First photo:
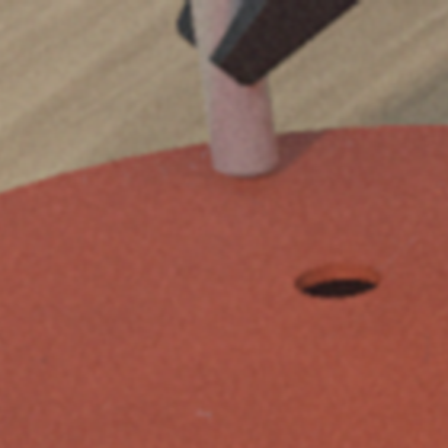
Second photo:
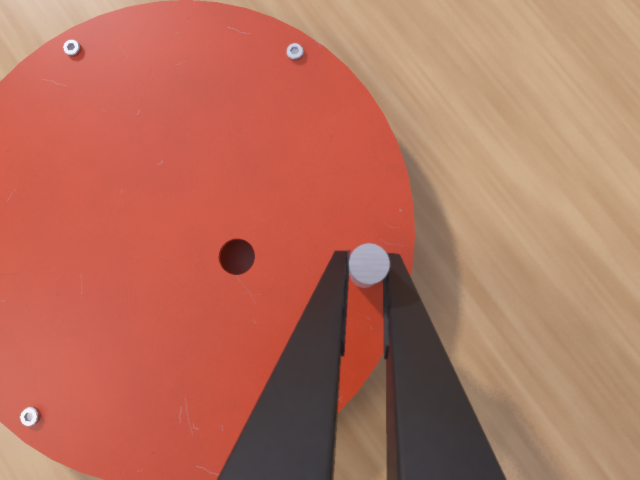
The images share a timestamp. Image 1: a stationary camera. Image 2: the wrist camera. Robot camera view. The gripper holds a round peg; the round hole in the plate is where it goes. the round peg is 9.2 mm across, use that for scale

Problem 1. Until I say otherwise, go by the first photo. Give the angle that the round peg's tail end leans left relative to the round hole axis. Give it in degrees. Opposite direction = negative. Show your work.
Tip at [245, 162]
20 mm back along its center line: [228, 27]
If it were straight, that would be at [228, 27]
The difference has a component of 0.0 px left
At about 7.33 px/mm, that's 0.0 / 7.33 = 0.0 mm
Its tail end leans asin(0.0 / 20) = 0° that way
So: 0

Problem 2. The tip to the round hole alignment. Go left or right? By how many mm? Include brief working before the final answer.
Tip at [245, 162], round hole at [338, 280]
Gap along the axis ≈ 1.9 mm
Pushed straight in, it lands at [247, 174]
Its miss has a component of 77.6 px left
Scale that way ≈ 7.36 px/mm
Offset = 77.6 / 7.36 = 10.5 mm
So: 10.5 mm right

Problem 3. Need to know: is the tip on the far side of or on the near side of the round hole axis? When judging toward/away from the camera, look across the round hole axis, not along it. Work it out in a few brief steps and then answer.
The first photo: tip at [245, 162], round hole at [338, 280]
The second photo: tip at [364, 272], round hole at [236, 256]
Let g be the gap along the axis, d the offset away from the first photo's camera, and s the offset to the right in the first photo
s ≈ -10.5 mm
In the first photo it looks 17.7 mm out along the axis: 0.91 g + 0.41 d + 0.01 s = 17.7
In the second photo it looks -38.1 mm out along the axis: 0.23 g - 0.97 d + 0.04 s = -38.1
Solving: g = 1.9 mm, d = 39.3 mm
So: Far side

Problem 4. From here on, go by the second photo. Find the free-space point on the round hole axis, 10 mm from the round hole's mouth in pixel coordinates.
[229, 253]

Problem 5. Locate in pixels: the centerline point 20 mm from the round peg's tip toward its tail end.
[366, 269]

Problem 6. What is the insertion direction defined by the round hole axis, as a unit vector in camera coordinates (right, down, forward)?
[0.05, 0.13, 0.99]

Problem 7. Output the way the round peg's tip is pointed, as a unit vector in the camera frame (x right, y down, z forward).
[0.05, 0.13, 0.99]

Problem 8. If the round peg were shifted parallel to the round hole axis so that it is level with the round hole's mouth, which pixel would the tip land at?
[364, 273]

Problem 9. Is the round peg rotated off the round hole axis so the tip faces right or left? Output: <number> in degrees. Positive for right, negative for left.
0

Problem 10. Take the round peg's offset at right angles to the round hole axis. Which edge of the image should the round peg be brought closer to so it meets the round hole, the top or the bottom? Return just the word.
top

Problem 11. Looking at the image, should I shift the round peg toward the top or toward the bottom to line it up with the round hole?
Shift it toward the top of the image.
